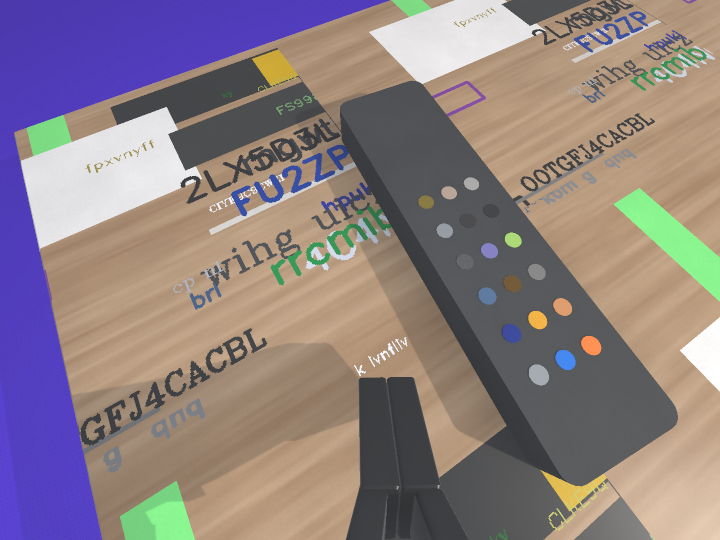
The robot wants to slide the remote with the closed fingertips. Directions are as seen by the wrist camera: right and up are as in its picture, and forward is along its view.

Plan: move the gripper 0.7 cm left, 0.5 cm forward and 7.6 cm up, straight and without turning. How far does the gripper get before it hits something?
All the way

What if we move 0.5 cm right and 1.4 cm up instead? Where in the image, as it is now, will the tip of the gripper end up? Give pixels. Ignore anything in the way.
(398, 362)

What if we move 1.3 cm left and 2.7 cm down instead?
(349, 475)

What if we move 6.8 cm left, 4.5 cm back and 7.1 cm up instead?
(76, 155)

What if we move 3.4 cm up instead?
(385, 305)

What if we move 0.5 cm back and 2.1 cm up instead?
(386, 345)
